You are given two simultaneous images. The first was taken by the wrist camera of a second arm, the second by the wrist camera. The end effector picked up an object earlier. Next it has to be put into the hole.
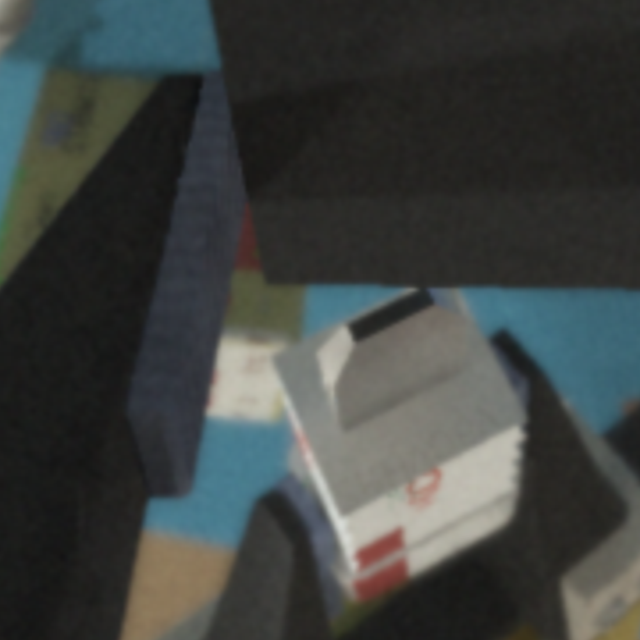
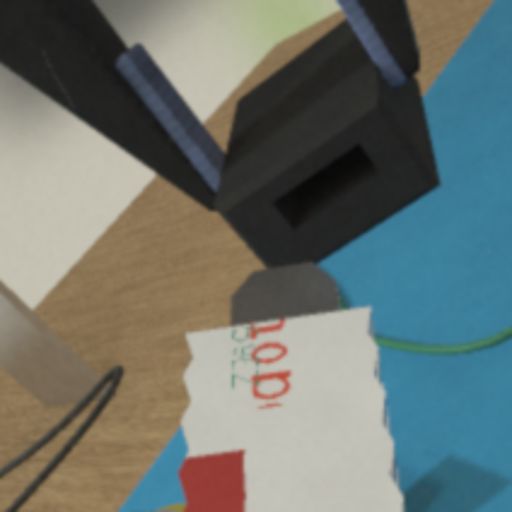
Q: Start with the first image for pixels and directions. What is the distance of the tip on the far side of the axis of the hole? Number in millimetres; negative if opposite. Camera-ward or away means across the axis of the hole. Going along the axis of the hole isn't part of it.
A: 0.7
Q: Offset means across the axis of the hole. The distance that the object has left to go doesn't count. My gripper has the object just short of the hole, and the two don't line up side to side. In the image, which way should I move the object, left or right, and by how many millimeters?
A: Right, 6.2 mm
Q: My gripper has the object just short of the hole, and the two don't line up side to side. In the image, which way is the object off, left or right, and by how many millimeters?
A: Left, 6.2 mm
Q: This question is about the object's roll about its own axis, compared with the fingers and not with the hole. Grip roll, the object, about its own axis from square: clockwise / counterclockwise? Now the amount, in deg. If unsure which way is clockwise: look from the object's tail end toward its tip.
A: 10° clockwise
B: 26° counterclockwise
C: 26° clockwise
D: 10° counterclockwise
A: D
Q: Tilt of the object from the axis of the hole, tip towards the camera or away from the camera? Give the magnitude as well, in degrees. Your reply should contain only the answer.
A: 8° towards
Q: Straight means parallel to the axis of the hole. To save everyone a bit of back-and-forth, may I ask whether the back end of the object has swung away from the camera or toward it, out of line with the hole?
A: Away
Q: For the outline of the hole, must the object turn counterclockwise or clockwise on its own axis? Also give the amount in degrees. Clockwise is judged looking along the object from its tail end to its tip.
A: 28° counterclockwise
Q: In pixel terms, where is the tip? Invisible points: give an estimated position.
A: (390, 313)
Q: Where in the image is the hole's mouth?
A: (473, 221)
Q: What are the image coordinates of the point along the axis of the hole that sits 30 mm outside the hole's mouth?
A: (467, 408)
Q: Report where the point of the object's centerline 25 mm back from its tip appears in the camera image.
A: (399, 410)
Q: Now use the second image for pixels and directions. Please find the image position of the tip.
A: (284, 272)
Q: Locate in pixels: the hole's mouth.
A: (325, 188)
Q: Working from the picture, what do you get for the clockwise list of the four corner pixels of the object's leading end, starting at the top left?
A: (253, 270), (312, 262), (314, 274), (256, 283)
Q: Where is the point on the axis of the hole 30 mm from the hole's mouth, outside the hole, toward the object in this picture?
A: (323, 317)
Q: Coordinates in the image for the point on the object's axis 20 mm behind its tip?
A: (292, 391)
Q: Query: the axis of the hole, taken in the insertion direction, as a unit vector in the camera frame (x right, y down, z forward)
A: [-0.02, -0.66, 0.75]
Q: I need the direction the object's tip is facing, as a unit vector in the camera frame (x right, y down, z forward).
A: [-0.09, -0.74, 0.66]
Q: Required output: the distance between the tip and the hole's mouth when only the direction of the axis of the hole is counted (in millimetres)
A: 14.2
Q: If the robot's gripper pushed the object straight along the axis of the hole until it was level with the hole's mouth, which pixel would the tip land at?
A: (288, 216)
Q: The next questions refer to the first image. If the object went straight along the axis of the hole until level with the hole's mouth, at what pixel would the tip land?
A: (384, 214)
